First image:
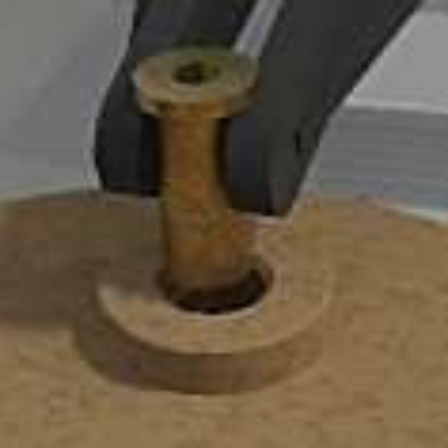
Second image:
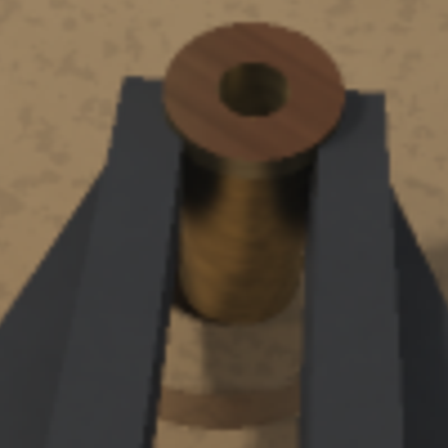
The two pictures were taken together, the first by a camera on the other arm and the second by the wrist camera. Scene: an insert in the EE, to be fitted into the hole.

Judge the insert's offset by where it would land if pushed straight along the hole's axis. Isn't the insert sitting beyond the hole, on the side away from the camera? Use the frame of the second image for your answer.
No

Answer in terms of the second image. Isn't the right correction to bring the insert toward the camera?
No

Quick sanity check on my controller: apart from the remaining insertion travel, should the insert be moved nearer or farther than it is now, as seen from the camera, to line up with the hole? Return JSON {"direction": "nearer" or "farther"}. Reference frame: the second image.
{"direction": "farther"}

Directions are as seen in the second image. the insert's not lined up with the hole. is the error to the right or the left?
to the right
